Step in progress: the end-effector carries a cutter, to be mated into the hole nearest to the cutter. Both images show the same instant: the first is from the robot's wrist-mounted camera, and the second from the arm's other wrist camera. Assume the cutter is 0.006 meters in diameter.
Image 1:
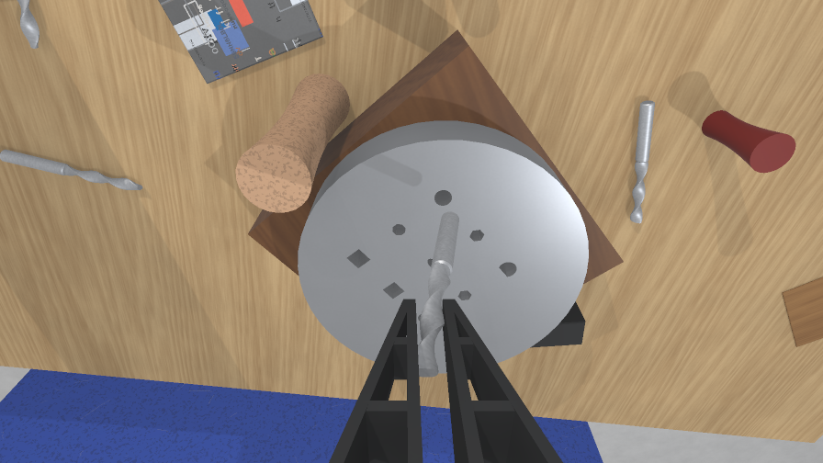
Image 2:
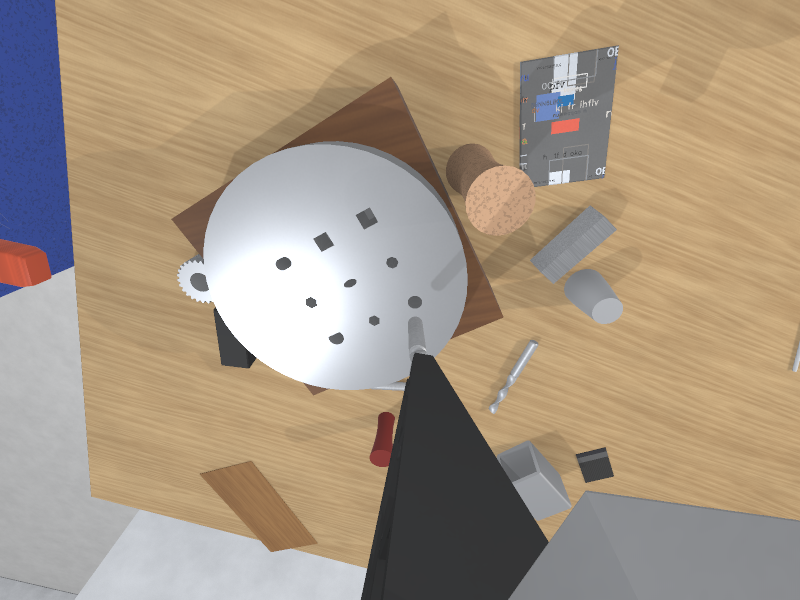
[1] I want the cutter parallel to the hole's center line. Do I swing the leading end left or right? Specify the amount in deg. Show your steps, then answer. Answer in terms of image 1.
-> Leading end at (450, 218)
50 mm back along its center line: (432, 324)
If it were straight, that would be at (467, 328)
The difference has a component of 34.8 px left
At about 4.34 px/mm, that's 34.8 / 4.34 = 8.0 mm
Its back end leans asin(8.0 / 50) = 9° that way, so its leading end points right
Answer: 9° left
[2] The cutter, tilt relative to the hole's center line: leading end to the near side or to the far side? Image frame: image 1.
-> far side
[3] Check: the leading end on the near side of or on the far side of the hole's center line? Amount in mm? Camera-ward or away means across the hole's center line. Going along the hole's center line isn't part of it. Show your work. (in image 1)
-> Image 1: leading end at (450, 218), hole at (443, 198)
Image 2: leading end at (415, 322), hole at (415, 302)
Let g be the gap along the axis, d the offset away from image 1's camera, and s the offset to the right in image 1
s ≈ 1.4 mm
In image 1 it looks 7.1 mm out along the axis: 0.47 g + 0.88 d - 0.01 s = 7.1
In image 2 it looks 0.4 mm across the axis (right is positive): -1.0 d - 0.01 s = 0.4
Solving: g = 15.9 mm, d = -0.4 mm
Answer: 0.4 mm to the near side
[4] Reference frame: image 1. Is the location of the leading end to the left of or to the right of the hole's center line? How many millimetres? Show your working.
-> Leading end at (450, 218), hole at (443, 198)
Gap along the axis ≈ 15.9 mm
Pushed straight in, it lands at (446, 196)
Its miss has a component of 3.9 px right
Scale that way ≈ 2.79 px/mm
Offset = 3.9 / 2.79 = 1.4 mm
Answer: 1.4 mm right
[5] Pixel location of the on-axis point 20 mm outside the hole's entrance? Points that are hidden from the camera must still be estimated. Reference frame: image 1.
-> (447, 226)
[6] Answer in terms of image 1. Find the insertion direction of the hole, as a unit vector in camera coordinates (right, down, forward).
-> [0.01, -0.53, 0.85]
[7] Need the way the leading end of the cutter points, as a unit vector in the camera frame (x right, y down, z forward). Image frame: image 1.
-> [0.17, -0.51, 0.84]
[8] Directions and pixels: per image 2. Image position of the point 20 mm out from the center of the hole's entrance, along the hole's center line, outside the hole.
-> (414, 325)
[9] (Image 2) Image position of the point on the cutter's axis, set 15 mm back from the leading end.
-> (416, 337)
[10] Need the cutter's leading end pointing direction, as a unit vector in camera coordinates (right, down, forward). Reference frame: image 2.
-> [0.01, -0.31, 0.95]
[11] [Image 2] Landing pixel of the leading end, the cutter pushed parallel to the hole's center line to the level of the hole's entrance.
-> (415, 305)
